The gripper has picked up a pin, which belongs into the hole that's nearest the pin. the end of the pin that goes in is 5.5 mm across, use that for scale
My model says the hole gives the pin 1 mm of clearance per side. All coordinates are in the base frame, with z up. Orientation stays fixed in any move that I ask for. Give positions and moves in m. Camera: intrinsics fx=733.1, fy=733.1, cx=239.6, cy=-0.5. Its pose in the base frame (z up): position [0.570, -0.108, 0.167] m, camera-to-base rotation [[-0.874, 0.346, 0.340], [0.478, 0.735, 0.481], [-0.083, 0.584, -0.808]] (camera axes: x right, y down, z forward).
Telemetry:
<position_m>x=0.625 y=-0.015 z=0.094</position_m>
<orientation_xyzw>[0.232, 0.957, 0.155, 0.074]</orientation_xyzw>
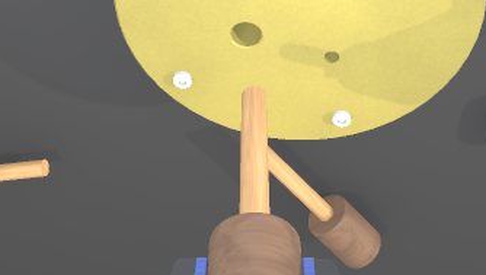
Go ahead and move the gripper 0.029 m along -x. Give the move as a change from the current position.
x=-0.029 y=0.000 z=0.000
